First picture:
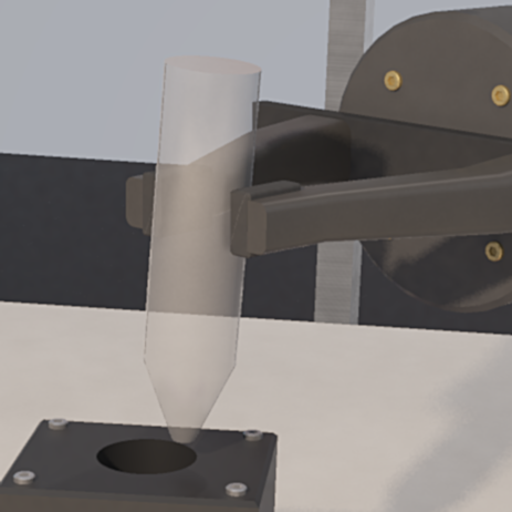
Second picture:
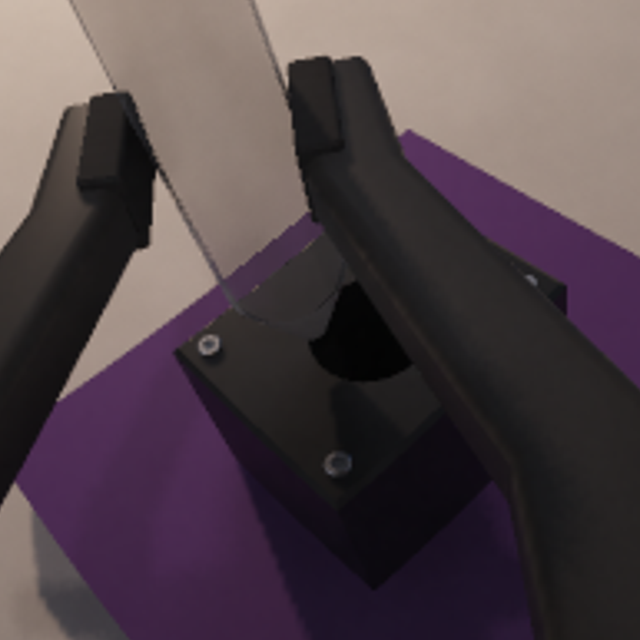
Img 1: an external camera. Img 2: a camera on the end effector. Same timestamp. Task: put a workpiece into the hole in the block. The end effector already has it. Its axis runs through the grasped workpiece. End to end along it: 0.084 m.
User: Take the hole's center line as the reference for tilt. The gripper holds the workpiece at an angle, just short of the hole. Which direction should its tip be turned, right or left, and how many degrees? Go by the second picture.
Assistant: Left, 3 degrees
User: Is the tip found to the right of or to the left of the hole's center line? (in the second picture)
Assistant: left
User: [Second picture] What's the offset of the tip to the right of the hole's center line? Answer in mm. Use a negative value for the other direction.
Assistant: -9.6
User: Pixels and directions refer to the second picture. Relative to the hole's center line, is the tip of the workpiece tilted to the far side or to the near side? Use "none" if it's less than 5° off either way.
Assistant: none
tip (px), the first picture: (183, 438)
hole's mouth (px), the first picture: (146, 456)
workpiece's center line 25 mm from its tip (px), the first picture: (191, 331)
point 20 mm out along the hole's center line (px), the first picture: (149, 371)
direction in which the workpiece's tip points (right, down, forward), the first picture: [-0.12, 0.96, 0.26]
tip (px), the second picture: (311, 327)
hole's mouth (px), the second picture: (370, 328)
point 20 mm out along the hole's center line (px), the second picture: (353, 263)
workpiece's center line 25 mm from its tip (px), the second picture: (273, 244)
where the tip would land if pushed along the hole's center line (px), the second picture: (318, 346)
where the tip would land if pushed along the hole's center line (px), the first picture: (182, 465)
